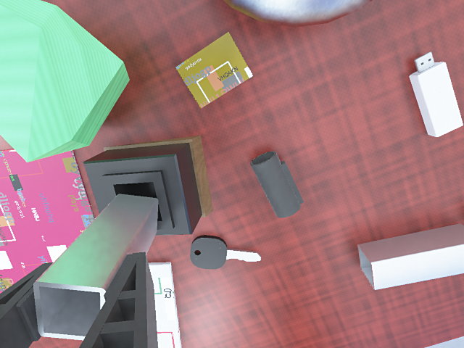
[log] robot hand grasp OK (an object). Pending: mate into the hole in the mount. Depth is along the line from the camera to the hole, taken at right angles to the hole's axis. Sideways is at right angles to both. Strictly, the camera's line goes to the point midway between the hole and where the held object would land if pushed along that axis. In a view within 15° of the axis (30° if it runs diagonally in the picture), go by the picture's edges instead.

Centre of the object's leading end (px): [137, 214]
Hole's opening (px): [137, 203]
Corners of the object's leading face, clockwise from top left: [116, 193], [158, 198], [156, 234], [116, 230]
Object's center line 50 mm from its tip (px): [90, 284]
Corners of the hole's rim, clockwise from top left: [113, 184], [153, 181], [162, 221], [123, 222]
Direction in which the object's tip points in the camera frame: [0.00, -0.32, 0.95]
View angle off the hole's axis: 38°
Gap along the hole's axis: 3.0 mm
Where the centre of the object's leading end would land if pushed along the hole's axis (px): [139, 211]
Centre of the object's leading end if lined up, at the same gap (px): [135, 205]
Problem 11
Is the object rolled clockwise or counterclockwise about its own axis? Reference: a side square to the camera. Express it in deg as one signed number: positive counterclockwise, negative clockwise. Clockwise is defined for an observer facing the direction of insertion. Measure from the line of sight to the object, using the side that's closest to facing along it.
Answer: 28
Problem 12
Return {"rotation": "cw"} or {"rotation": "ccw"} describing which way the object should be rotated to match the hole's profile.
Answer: {"rotation": "ccw"}
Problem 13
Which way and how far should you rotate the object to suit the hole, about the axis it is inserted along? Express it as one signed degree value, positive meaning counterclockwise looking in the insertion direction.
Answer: +15°
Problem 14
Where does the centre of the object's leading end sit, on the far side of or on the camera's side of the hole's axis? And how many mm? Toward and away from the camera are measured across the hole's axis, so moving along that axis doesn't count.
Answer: Far side, 3.1 mm
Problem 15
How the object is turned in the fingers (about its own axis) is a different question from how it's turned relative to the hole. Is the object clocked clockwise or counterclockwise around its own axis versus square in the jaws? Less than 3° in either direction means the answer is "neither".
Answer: Clockwise
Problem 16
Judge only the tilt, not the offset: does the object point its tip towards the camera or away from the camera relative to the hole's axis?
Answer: Away
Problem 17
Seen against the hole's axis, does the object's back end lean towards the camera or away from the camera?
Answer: Towards
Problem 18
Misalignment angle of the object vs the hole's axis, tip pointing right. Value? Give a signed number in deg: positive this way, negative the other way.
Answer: -5
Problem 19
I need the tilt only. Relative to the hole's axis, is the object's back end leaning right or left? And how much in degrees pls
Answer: Right, 5°
